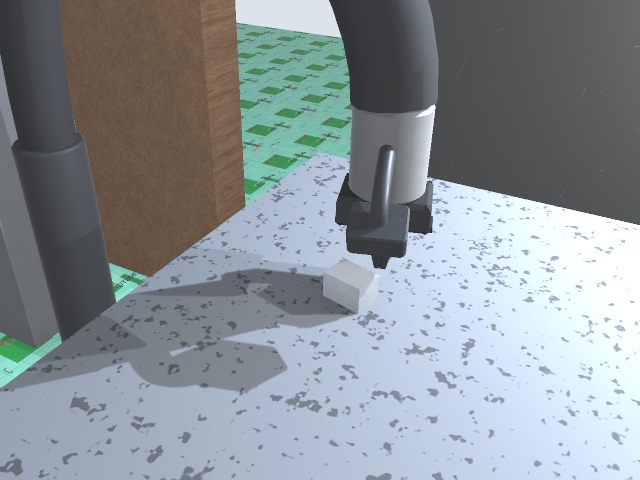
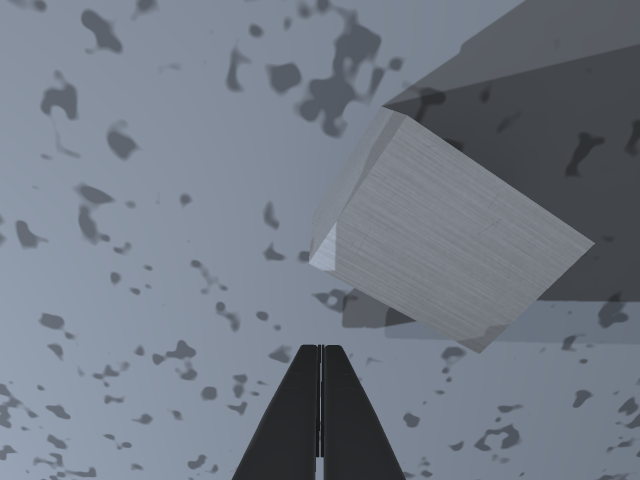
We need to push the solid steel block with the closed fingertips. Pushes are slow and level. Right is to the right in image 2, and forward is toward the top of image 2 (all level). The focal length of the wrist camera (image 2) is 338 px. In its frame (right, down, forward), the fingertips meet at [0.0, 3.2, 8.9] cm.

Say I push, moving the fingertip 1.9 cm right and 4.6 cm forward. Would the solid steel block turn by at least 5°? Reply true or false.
true
